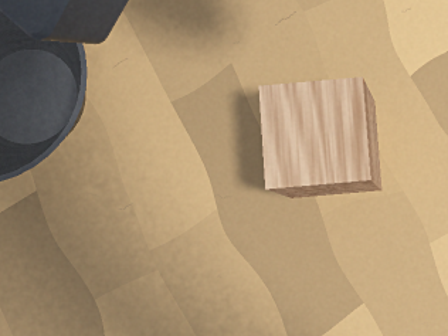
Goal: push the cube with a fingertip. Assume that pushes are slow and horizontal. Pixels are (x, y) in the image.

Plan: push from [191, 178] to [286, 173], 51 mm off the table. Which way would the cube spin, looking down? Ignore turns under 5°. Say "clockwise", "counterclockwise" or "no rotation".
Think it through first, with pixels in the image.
In the image, it goes mostly right.
The center of mass is at [324, 141]. Projected to the push's height, it's at [317, 135].
The push's line passes below the center of mass.
Pushing right, below the center of mass, turns it counterclockwise.
Answer: counterclockwise
